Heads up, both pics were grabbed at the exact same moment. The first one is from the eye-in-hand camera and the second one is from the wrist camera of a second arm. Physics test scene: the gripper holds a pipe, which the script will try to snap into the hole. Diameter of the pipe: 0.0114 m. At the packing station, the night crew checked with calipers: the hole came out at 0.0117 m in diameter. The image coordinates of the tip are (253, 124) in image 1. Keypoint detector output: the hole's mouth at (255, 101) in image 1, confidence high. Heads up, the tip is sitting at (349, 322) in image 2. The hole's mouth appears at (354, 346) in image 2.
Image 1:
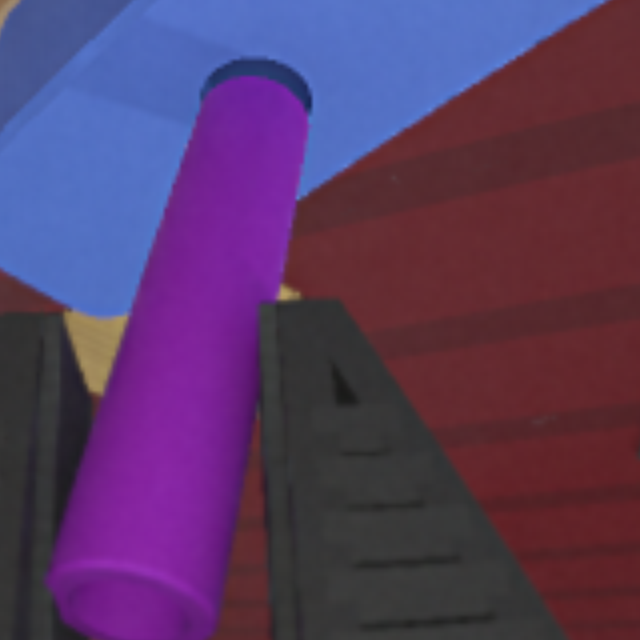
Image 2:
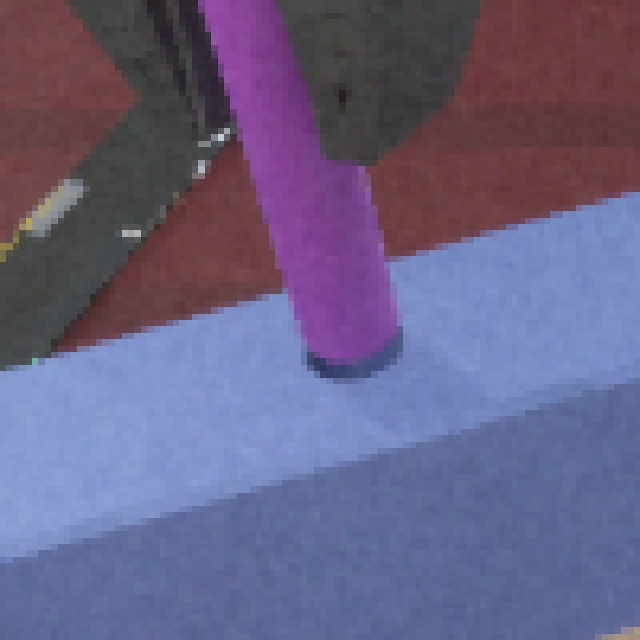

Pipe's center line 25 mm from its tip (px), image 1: (210, 285)
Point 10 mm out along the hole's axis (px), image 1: (251, 166)
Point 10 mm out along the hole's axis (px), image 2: (337, 278)
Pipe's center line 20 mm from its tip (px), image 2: (316, 201)
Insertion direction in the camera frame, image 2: [0.18, 0.76, 0.63]
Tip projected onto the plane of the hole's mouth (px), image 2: (355, 345)
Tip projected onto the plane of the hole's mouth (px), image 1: (255, 102)
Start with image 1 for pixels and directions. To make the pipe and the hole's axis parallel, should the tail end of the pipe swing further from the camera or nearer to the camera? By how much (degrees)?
Further, 8 deg
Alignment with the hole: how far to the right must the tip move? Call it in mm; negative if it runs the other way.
0.1
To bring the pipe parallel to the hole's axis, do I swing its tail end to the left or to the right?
Right
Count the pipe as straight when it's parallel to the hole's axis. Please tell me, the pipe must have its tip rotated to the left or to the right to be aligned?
To the left.
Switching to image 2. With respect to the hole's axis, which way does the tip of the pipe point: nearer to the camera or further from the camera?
Further
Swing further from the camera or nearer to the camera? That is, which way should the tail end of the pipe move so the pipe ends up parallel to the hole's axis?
Further
